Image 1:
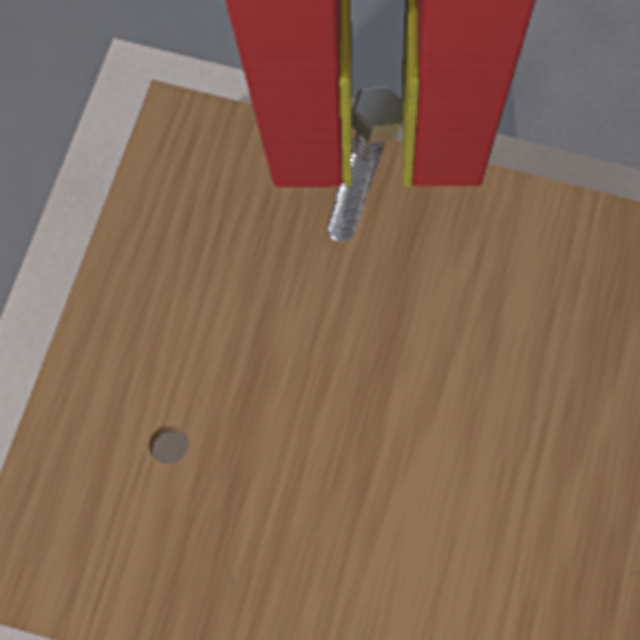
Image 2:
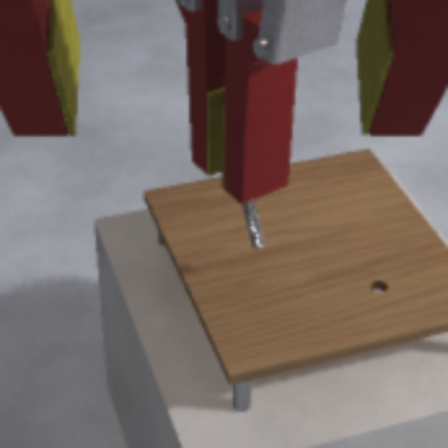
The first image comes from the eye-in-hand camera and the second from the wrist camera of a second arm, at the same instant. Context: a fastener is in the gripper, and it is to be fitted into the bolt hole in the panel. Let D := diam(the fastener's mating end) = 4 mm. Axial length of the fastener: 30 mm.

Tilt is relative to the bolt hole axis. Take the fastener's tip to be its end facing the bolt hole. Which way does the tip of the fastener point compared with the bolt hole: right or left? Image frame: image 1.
Left
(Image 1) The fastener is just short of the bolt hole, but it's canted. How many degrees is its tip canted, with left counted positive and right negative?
+12°
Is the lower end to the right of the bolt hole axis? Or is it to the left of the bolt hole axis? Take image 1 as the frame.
right
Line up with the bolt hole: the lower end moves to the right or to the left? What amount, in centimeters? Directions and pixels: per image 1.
2.96 cm left
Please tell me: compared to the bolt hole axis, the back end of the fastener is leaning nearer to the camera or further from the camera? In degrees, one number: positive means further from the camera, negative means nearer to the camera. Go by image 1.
6
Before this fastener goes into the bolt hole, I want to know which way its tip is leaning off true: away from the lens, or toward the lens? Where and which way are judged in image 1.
Toward the lens
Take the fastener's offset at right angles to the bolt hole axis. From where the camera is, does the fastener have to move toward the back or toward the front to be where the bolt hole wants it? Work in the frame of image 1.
front
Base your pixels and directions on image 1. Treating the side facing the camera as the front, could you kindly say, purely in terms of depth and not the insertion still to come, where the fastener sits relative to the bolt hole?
Behind it
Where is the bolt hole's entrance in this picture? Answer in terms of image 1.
[168, 444]
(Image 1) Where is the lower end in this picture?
[340, 230]
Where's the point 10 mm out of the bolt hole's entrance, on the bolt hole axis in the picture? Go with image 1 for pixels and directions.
[158, 425]
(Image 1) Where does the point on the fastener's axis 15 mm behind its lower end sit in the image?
[359, 171]
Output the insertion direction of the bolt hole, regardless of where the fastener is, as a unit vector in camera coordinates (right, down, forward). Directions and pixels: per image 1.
[-0.03, 0.40, 0.92]
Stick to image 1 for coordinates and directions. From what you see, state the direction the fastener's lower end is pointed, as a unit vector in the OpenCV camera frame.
[-0.20, 0.52, 0.83]
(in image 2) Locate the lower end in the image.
[258, 245]
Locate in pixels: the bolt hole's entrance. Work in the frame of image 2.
[378, 286]
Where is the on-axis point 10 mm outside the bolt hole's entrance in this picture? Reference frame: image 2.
[381, 260]
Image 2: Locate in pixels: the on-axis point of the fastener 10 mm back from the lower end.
[251, 217]
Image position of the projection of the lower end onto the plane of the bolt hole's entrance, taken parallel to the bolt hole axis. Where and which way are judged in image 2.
[257, 276]
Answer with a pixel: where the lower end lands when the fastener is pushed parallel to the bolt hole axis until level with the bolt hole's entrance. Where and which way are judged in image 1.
[342, 261]
